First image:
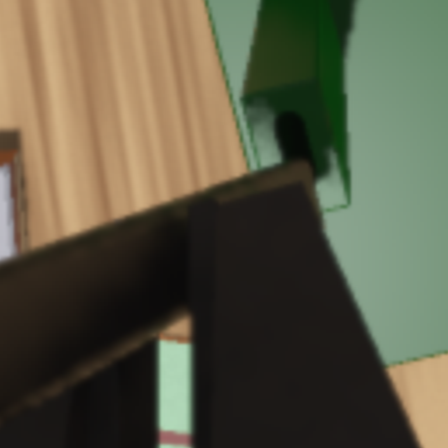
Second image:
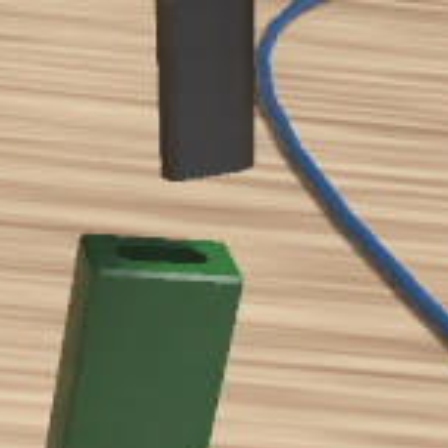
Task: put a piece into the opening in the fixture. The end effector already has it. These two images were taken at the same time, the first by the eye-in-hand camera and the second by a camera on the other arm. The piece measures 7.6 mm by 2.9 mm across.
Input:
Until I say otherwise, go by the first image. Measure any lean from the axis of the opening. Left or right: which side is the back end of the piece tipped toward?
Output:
Left
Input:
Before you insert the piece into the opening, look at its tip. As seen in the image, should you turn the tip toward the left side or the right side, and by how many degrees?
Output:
The left side, 12 degrees
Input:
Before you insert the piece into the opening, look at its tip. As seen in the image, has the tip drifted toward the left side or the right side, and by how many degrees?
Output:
The right side, 12 degrees
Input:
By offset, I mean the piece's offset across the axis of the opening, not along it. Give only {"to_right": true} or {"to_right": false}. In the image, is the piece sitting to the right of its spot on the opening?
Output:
{"to_right": true}
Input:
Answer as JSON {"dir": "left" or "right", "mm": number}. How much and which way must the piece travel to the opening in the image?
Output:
{"dir": "left", "mm": 1.0}
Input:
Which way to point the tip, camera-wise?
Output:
Toward the camera.
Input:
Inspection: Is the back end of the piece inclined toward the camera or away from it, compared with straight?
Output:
The back end is inclined 10° toward the camera.
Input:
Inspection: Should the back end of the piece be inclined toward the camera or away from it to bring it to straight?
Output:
The back end should be inclined 10° away from the camera.
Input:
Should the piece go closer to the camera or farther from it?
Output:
Closer
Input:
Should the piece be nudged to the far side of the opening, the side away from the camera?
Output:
No
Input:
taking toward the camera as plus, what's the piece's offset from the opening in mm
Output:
-2.3 mm
